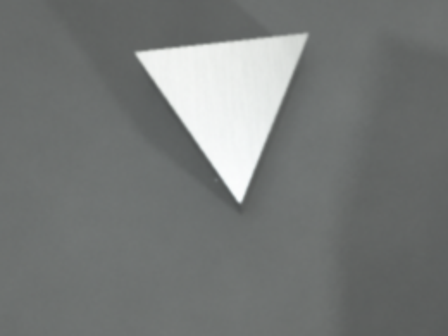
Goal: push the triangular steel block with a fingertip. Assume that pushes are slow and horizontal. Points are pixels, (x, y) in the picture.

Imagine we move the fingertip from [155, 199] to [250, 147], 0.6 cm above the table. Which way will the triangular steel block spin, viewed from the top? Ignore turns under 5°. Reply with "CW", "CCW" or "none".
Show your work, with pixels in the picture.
In the picture, it goes mostly right.
The center of mass is at [229, 106]. Projected to the push's height, it's at [230, 111].
The push's line passes below the center of mass.
Pushing right, below the center of mass, turns it counterclockwise.
Answer: CCW
